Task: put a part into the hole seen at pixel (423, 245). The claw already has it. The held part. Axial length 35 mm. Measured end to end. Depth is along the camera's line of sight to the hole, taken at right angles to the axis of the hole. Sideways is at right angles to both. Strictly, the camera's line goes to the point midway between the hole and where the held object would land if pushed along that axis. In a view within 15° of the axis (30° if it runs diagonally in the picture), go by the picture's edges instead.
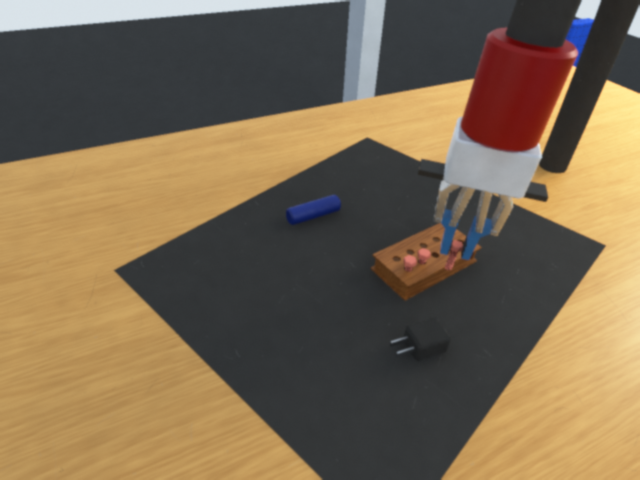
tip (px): (448, 267)
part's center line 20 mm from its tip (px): (453, 254)
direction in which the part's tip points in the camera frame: [-0.09, 0.76, 0.64]
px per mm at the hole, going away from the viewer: 0.6
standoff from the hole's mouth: 1 mm
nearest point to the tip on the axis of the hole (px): (423, 244)
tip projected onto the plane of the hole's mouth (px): (448, 268)

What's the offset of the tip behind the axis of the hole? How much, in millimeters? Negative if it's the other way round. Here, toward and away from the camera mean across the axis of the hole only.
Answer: -28

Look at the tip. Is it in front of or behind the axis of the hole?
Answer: in front
